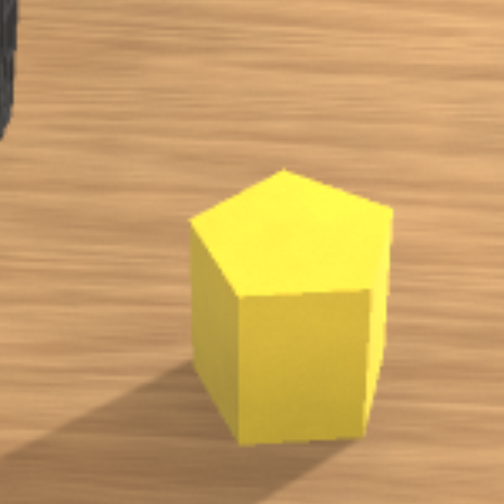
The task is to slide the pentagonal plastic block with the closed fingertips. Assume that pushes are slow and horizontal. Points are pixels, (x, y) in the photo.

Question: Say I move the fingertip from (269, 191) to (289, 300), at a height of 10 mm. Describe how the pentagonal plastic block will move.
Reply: It slides along with almost no turn.
